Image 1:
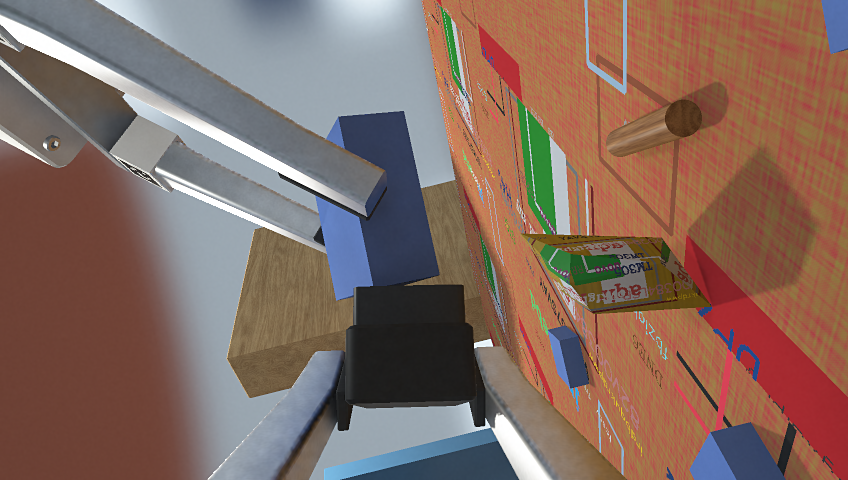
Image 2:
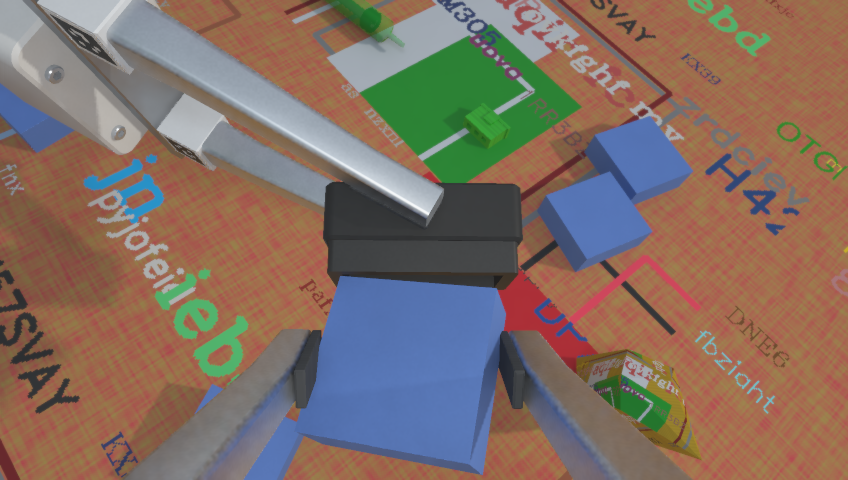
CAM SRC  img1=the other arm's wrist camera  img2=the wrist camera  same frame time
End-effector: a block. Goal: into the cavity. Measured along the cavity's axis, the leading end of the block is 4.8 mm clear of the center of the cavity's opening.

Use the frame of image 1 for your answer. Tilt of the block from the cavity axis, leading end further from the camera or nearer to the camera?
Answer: further
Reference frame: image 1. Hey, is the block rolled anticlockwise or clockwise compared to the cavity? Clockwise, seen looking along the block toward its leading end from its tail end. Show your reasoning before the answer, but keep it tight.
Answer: Across its leading end, its midline runs from (352, 295) to (410, 283)
Matched to the cavity, that would run from (351, 295) to (412, 282)
So it's rolled about 18° anticlockwise
=> anticlockwise
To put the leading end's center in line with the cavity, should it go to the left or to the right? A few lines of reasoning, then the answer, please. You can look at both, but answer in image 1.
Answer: Leading end at (382, 289), cavity at (409, 307)
Gap along the axis ≈ 4.8 mm
Pushed straight in, it lands at (382, 307)
Its miss has a component of 26.8 px to the left
Scale that way ≈ 3.92 px/mm
Offset = 26.8 / 3.92 = 6.8 mm
=> right
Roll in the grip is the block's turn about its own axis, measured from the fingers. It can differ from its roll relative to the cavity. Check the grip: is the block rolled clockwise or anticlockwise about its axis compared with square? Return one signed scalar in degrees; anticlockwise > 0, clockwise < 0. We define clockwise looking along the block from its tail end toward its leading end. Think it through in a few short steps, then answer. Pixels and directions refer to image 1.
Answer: Across its leading end, its midline runs from (352, 295) to (410, 283)
Square in the fingers, that would run from (351, 295) to (412, 282)
So it's rolled about 17° anticlockwise
=> +17
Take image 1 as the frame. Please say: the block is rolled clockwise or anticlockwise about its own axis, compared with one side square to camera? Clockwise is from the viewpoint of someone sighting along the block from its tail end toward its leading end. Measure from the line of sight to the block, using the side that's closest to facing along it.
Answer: anticlockwise
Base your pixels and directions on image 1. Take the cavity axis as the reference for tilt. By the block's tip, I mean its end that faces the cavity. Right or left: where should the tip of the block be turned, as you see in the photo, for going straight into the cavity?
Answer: left
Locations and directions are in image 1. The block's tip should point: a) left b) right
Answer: a
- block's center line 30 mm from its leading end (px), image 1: (358, 177)
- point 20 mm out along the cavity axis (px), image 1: (407, 232)
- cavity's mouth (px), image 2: (422, 281)
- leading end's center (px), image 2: (423, 294)
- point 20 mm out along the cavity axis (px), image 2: (422, 355)
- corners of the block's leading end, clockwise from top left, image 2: (340, 275), (496, 287), (506, 313), (362, 300)
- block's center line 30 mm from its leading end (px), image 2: (397, 411)
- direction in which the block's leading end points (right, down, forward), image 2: [0.20, -0.87, 0.45]
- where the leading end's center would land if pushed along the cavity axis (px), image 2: (423, 276)
